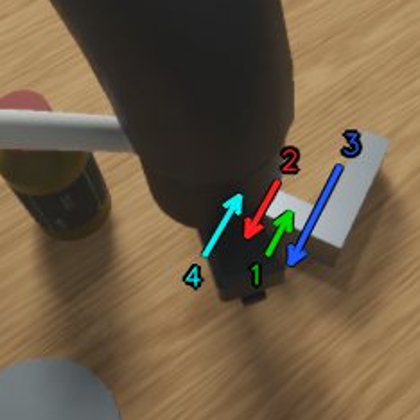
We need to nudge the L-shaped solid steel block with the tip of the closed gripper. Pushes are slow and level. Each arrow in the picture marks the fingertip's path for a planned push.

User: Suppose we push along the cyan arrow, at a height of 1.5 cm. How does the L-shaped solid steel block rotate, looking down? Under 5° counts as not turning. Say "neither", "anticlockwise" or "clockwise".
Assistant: clockwise
